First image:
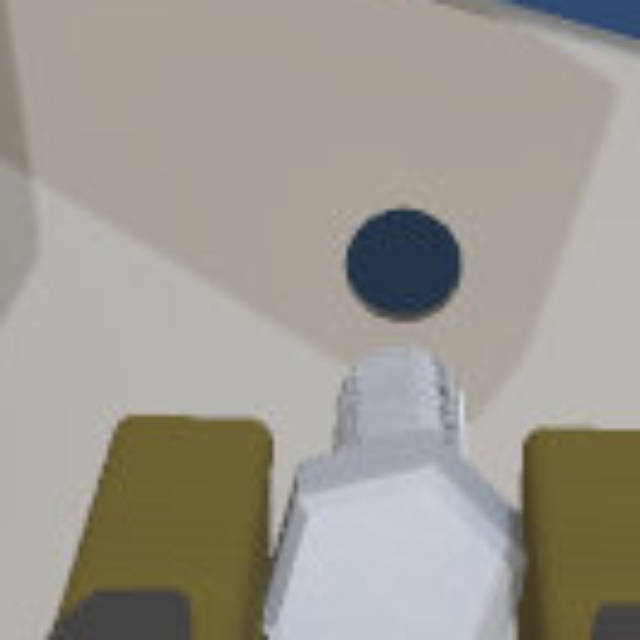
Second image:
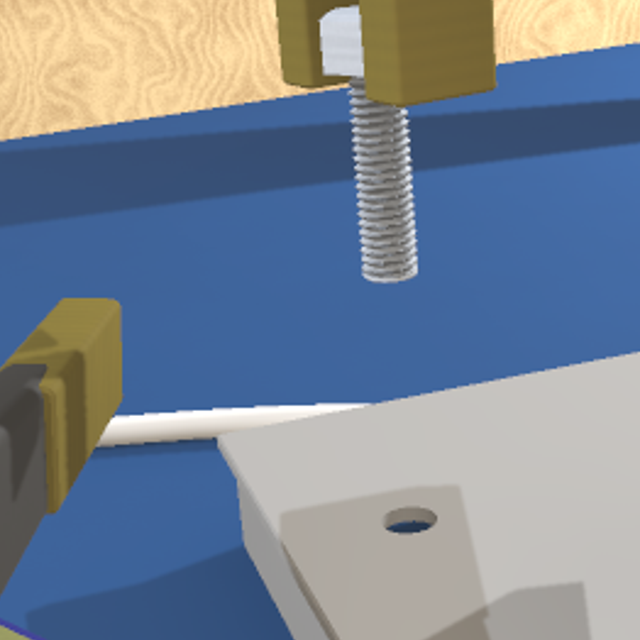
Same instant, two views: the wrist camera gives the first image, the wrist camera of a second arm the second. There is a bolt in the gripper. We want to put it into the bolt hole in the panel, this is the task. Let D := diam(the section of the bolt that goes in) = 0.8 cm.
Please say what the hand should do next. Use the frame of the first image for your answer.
It's lined up and straight, so slide it straight in.
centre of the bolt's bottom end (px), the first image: x=400, y=407
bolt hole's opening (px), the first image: x=403, y=265
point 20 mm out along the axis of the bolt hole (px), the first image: x=401, y=336
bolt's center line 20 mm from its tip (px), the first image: x=397, y=504
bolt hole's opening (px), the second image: x=409, y=520
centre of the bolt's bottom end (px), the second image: x=390, y=274
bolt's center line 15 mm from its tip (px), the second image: x=383, y=168
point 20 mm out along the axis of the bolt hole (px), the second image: x=400, y=393
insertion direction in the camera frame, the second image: [0.06, 0.95, 0.31]
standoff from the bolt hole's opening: 37.8 mm
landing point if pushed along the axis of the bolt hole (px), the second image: x=408, y=520
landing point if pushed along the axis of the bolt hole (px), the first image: x=404, y=264
